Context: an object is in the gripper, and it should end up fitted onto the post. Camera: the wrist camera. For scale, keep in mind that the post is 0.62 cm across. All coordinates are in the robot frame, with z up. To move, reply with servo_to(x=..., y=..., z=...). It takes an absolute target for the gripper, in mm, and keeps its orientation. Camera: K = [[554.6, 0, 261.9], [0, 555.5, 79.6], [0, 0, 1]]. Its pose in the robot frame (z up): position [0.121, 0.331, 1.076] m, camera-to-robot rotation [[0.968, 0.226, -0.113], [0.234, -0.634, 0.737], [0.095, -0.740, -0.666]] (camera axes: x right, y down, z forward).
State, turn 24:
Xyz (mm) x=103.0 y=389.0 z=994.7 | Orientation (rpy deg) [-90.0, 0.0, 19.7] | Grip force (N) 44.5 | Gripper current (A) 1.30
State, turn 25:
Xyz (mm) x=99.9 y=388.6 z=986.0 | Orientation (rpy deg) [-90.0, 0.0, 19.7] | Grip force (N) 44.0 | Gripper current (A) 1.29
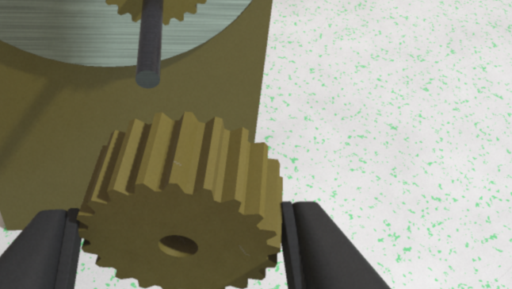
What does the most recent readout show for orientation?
[-90.0, 0.0, 19.7]
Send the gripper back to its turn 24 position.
servo_to(x=103.0, y=389.0, z=994.7)
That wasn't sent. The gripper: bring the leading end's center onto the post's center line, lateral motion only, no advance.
servo_to(x=90.0, y=385.0, z=979.6)
